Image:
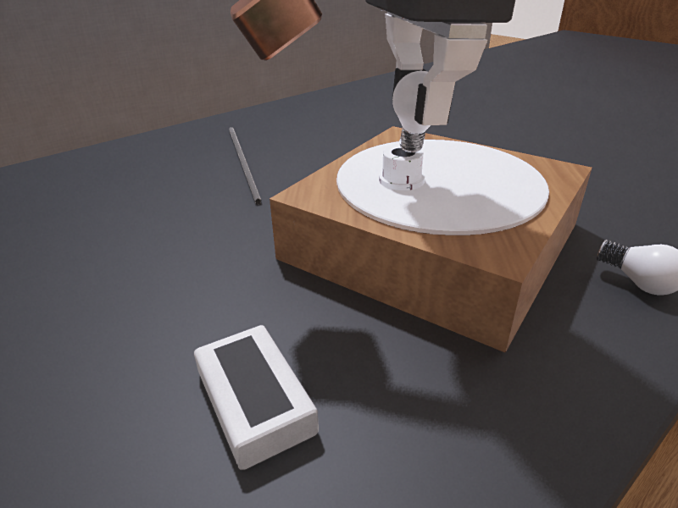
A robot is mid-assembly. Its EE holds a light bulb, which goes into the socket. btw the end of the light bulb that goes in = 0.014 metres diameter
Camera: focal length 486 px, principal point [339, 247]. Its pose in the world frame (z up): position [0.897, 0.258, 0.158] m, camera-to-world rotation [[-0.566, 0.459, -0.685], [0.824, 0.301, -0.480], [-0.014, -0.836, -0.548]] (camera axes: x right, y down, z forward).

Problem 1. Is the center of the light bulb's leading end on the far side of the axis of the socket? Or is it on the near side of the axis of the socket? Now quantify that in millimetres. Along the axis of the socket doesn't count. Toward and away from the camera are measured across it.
2.3 mm to the near side
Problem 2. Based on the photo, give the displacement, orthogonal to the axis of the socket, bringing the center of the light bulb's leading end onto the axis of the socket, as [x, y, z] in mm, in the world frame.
[-0.2, -4.8, 0.0]
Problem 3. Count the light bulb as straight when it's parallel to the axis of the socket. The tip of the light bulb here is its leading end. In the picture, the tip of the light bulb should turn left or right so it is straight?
right
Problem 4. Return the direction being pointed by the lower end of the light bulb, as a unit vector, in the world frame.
[-0.22, -0.20, -0.95]
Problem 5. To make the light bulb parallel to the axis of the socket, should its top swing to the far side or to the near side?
Far side
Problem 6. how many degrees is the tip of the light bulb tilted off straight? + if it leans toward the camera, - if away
-16.8°
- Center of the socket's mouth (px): [403, 152]
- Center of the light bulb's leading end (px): [411, 145]
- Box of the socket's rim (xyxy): [391, 147, 415, 156]
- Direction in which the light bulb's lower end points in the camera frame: [-0.03, 0.63, 0.77]
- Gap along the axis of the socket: 5.2 mm
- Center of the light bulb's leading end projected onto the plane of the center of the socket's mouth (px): [410, 153]
